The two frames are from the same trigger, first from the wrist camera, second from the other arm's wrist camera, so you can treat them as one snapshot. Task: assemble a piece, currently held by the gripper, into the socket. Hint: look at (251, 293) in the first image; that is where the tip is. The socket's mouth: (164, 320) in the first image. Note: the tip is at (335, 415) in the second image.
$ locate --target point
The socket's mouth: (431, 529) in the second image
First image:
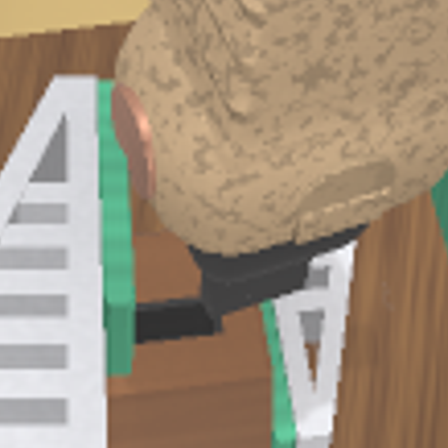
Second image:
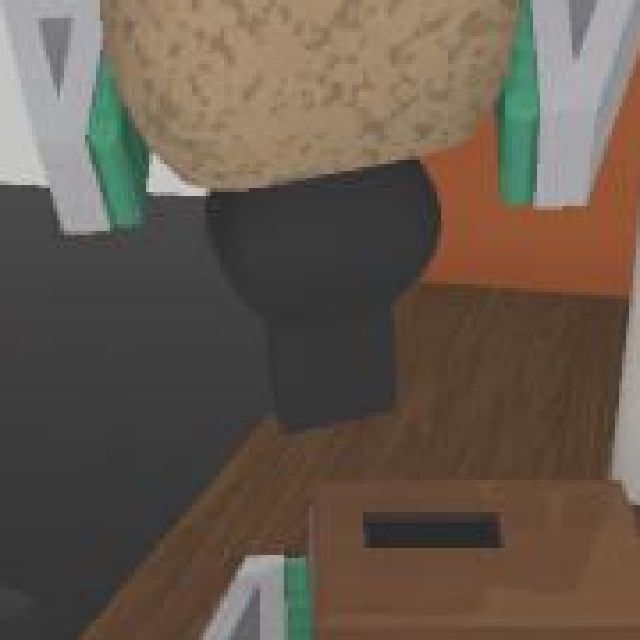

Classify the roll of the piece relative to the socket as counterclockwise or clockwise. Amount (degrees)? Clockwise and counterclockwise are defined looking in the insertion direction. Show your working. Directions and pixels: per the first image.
Across its tip, its midline runs from (206, 307) to (295, 278)
Matched to the socket, that would run from (203, 297) to (298, 289)
So it's rolled about 14° counterclockwise
So: Counterclockwise, 14°

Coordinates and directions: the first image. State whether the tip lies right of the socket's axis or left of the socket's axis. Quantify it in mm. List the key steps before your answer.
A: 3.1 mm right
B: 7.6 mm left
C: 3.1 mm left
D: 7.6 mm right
Tip at (251, 293), socket at (164, 320)
Gap along the axis ≈ 8.4 mm
Pushed straight in, it lands at (250, 341)
Its miss has a component of 85.9 px right
Scale that way ≈ 11.32 px/mm
Offset = 85.9 / 11.32 = 7.6 mm
So: D

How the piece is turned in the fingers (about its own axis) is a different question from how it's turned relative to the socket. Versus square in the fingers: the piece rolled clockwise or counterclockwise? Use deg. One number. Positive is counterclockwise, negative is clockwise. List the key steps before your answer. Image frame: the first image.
Across its tip, its midline runs from (206, 307) to (295, 278)
Square in the fingers, that would run from (202, 293) to (299, 293)
So it's rolled about 19° counterclockwise
So: 19

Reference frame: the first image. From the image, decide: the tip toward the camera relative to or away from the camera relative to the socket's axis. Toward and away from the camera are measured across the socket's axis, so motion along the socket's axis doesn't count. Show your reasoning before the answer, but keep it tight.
The first image: tip at (251, 293), socket at (164, 320)
The second image: tip at (335, 415), socket at (431, 529)
Let g be the gap along the axis, d the offset away from the first image's camera, and s the offset to the right in the first image
s ≈ 7.6 mm
In the first image it looks 1.7 mm out along the axis: 0.48 g + 0.87 d - 0.05 s = 1.7
In the second image it looks 7.5 mm out along the axis: 0.75 g - 0.66 d - 0.04 s = 7.5
Solving: g = 8.4 mm, d = -2.3 mm
So: Toward

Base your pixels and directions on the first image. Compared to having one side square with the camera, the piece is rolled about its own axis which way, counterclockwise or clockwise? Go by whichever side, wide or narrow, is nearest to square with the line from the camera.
Counterclockwise

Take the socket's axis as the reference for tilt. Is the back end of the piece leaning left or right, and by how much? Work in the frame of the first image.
Right, 5°

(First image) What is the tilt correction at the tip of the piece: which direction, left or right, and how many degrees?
Right, 5°

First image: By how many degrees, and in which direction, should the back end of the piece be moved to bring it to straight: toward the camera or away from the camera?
2°, away from the camera

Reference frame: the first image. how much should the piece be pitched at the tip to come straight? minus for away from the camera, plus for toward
+2°
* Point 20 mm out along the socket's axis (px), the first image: (153, 195)
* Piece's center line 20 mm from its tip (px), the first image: (278, 163)
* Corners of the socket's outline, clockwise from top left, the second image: (368, 516), (490, 515), (496, 542), (371, 543)
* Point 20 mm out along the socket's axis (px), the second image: (456, 297)
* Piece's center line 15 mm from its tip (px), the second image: (321, 224)
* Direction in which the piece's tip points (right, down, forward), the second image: [0.10, 0.78, 0.62]
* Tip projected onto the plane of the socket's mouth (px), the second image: (332, 503)
